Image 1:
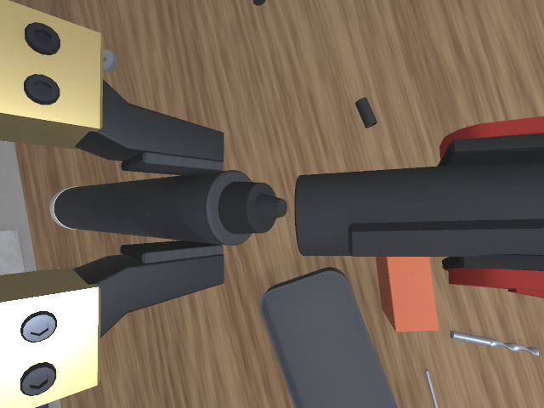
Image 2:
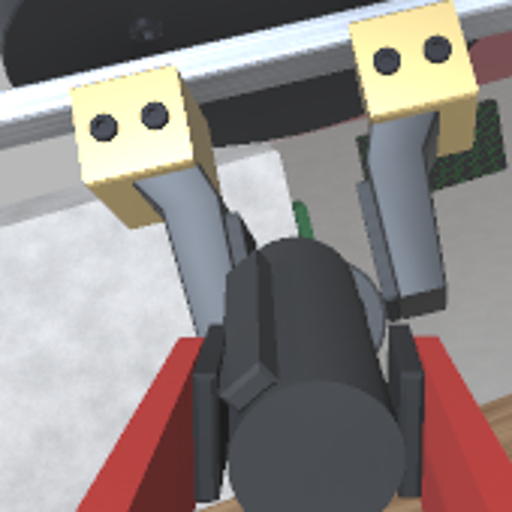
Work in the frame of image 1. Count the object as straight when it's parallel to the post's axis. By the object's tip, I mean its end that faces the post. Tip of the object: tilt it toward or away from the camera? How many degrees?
Away, 23°

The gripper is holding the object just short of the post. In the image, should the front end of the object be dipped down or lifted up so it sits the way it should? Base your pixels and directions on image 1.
up

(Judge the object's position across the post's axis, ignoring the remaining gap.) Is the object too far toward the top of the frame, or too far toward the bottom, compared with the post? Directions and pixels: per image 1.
Too far toward the bottom

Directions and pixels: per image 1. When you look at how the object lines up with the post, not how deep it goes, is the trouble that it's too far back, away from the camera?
No

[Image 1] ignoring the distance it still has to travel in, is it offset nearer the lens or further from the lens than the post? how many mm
nearer the lens, 4 mm

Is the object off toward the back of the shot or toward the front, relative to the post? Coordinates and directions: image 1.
Toward the front
